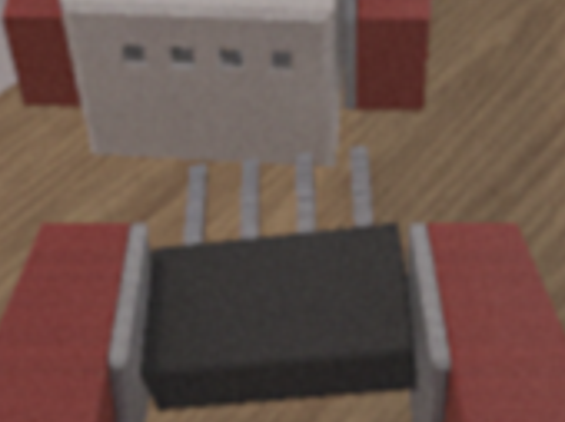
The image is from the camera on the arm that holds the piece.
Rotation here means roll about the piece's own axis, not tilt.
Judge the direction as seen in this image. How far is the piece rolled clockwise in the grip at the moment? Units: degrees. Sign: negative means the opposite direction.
-10
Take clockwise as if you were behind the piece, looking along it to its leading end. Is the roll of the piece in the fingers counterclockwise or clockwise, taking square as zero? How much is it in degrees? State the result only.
10° counterclockwise
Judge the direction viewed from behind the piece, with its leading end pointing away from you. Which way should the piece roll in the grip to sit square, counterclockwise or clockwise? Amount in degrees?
10° clockwise
